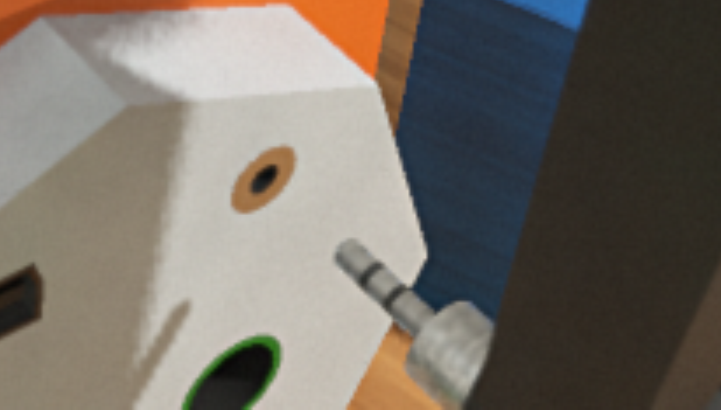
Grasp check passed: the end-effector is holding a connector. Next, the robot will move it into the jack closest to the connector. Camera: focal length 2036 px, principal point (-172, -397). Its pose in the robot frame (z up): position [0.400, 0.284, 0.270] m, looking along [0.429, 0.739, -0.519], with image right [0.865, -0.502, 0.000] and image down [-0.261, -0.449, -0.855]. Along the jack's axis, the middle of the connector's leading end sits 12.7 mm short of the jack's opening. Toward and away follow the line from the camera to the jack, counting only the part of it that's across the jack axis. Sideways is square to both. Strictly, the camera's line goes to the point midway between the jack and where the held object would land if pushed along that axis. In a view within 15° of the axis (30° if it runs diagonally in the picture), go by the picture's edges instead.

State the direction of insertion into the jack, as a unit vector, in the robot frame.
[0.00, 1.00, 0.00]
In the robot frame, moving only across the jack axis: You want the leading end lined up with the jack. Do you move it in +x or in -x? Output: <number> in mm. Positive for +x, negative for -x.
0.1
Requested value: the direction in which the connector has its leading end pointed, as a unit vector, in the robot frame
[-0.04, 1.00, 0.00]
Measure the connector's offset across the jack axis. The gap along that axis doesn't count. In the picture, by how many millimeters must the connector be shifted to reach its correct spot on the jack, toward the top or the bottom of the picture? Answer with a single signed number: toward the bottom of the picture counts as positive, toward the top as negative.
+0.7 mm
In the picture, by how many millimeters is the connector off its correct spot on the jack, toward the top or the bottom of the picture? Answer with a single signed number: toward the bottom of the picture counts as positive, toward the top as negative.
-0.7 mm
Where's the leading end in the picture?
(342, 248)
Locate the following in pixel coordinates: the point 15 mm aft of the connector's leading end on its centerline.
(446, 346)
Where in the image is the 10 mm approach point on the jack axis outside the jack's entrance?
(323, 239)
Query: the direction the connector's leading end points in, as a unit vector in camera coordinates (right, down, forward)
[-0.53, -0.44, 0.72]
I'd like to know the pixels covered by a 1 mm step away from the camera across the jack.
4.5
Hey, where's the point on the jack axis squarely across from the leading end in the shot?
(341, 256)
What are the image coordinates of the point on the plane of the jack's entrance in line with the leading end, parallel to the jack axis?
(264, 171)
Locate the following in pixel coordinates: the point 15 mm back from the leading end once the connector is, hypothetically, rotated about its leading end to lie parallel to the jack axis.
(442, 348)
